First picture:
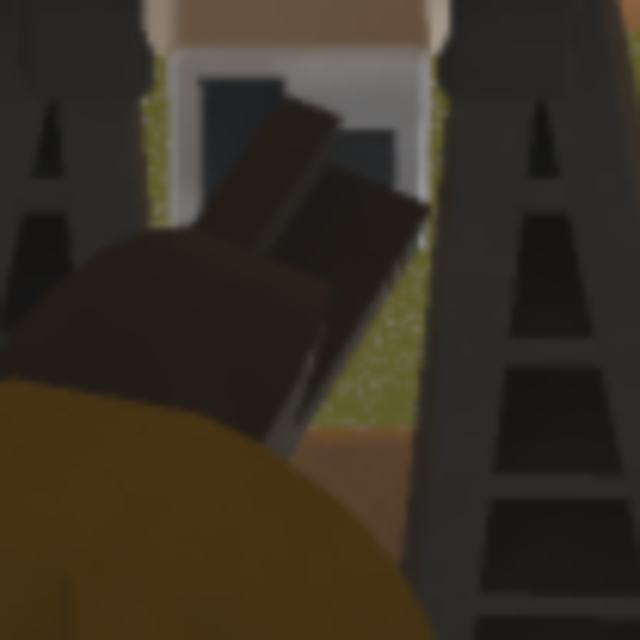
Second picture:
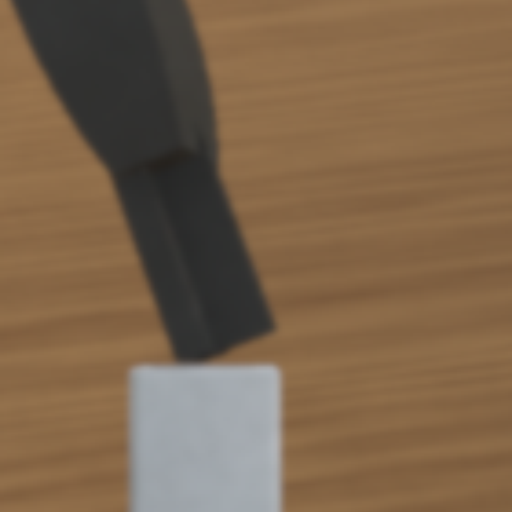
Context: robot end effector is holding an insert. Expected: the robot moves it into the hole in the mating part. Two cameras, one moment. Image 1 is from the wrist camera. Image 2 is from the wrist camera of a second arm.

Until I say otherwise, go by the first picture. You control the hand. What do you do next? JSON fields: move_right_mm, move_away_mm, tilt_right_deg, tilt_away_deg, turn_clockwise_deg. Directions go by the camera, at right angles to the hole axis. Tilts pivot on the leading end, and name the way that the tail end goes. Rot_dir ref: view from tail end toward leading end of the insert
{"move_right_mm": -1.9, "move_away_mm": -0.7, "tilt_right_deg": 20, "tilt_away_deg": 5, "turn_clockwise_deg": -13}
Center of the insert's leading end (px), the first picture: [347, 190]
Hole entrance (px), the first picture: [298, 157]
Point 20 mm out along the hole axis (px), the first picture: [299, 483]
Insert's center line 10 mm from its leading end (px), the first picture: [260, 322]
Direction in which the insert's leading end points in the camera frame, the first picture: [0.41, -0.53, 0.75]
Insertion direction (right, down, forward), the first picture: [0.07, -0.62, 0.78]
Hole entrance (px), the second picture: [205, 366]
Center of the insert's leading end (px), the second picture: [232, 348]
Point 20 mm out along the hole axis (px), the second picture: [205, 96]
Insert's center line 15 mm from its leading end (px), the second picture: [163, 158]
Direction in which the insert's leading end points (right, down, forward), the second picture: [0.34, 0.92, -0.21]
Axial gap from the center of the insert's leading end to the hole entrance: 1.3 mm
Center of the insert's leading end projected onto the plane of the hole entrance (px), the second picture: [232, 366]
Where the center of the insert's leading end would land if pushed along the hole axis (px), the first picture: [346, 171]
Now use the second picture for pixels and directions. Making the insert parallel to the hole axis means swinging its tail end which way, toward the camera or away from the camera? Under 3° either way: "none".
Toward
